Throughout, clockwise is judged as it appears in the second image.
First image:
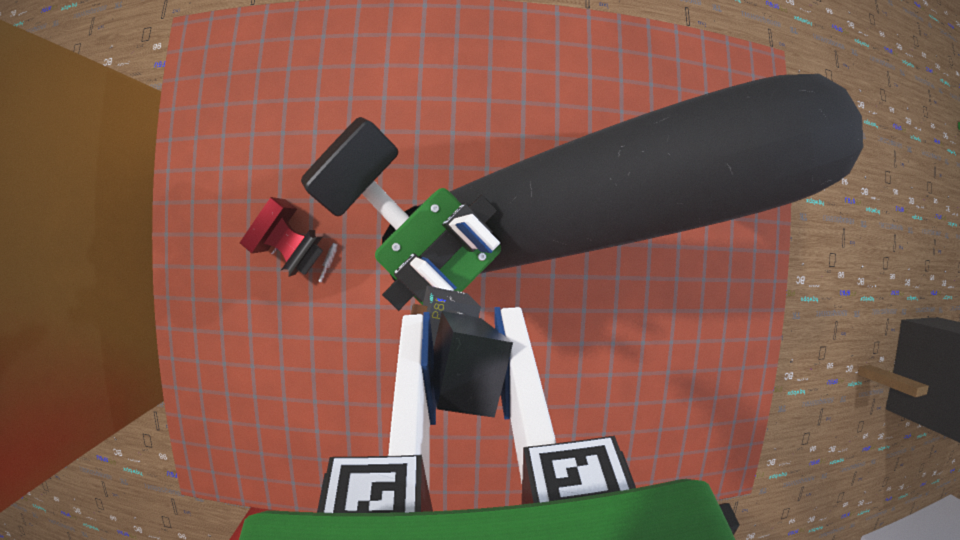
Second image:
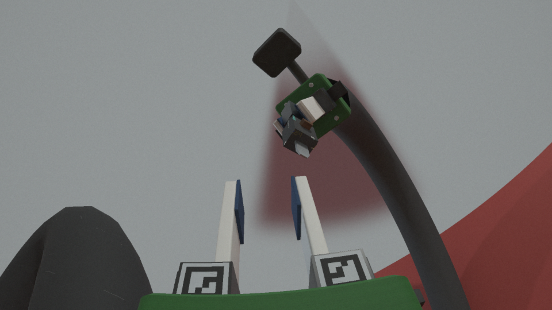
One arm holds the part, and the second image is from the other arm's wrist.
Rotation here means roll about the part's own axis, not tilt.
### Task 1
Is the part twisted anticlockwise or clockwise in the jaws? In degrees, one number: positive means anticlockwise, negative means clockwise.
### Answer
17
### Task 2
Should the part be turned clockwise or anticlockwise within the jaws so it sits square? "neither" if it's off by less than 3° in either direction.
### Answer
clockwise
